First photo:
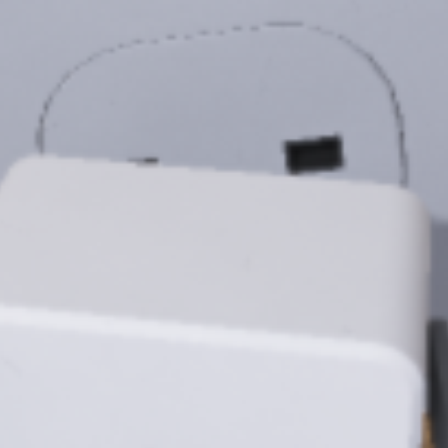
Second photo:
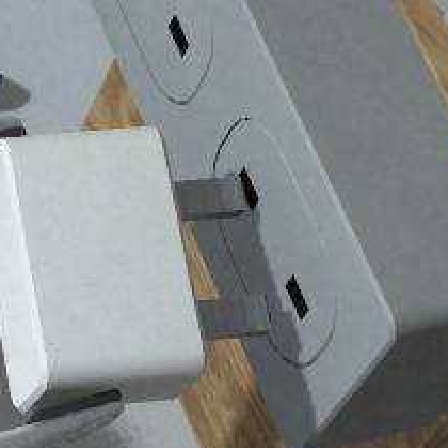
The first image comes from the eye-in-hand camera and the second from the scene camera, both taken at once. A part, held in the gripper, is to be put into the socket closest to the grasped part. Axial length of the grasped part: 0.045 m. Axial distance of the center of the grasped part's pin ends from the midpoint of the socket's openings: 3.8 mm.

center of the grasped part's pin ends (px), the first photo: (234, 184)
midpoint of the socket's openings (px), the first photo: (222, 166)
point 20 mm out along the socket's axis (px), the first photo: (223, 254)
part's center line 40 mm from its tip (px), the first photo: (173, 401)
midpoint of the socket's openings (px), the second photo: (272, 242)
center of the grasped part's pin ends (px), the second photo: (254, 255)
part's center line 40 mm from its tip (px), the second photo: (33, 273)
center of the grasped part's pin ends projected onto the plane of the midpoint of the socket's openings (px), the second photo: (274, 250)
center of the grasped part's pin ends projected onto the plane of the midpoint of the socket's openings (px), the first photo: (234, 169)
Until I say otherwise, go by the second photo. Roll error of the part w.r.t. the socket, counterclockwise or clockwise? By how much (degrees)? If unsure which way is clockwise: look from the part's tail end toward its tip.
clockwise, 9 degrees
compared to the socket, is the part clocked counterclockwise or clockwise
clockwise
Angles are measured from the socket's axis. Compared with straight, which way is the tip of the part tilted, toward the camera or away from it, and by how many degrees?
Toward the camera, 4°
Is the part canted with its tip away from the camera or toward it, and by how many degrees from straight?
Tip toward the camera, 4°
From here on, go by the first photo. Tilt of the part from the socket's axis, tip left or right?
right
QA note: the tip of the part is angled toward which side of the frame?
Right
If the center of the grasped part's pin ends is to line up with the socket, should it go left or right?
left
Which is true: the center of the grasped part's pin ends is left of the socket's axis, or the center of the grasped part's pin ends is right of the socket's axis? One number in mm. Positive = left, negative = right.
-1.4
